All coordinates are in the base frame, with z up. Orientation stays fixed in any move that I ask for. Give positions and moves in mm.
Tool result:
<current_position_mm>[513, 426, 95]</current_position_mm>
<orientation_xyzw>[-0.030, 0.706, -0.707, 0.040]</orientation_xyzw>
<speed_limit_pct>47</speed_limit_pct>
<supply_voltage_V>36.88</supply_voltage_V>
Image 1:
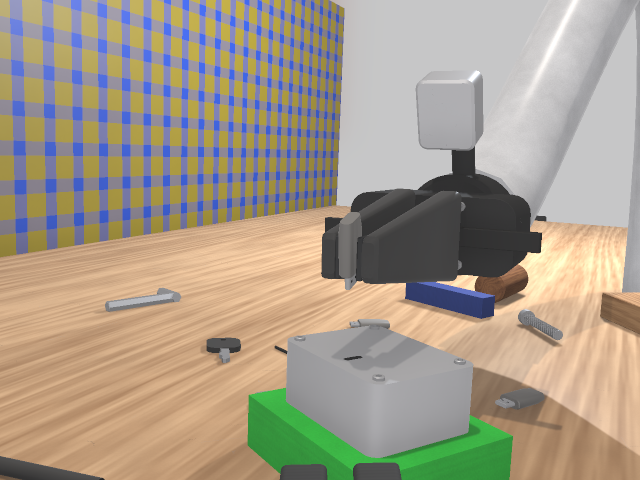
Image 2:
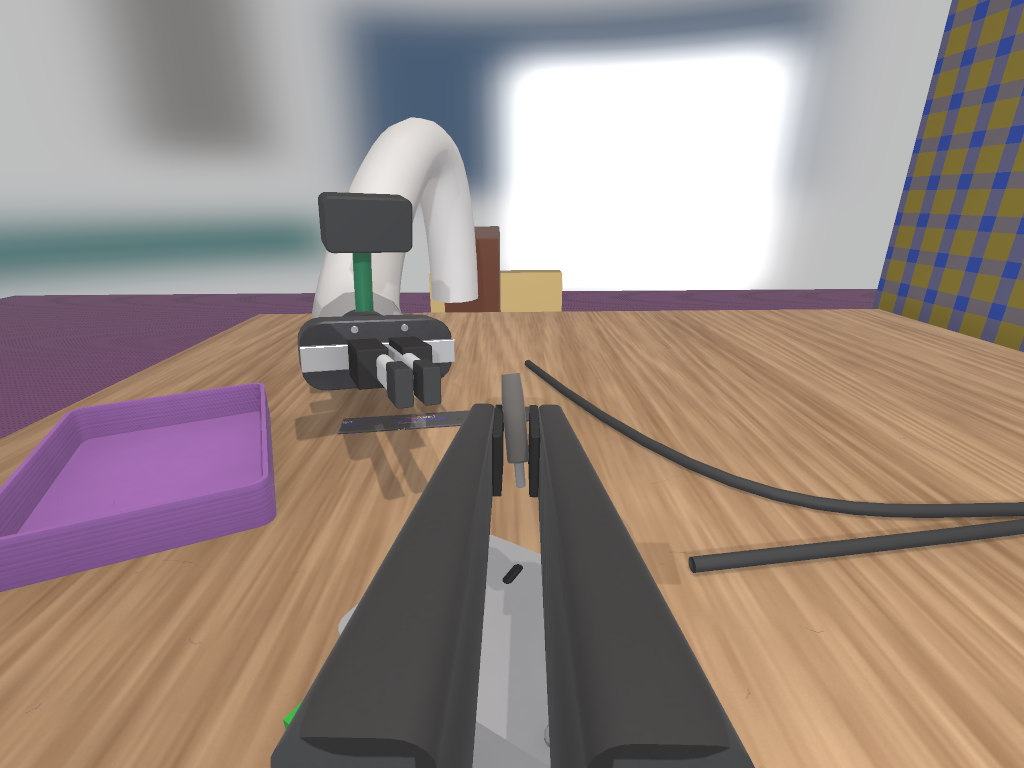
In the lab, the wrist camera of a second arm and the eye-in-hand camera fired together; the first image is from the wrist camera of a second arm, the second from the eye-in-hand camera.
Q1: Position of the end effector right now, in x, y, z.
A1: [513, 426, 95]
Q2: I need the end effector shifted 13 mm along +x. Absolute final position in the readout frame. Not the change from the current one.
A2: [526, 426, 95]
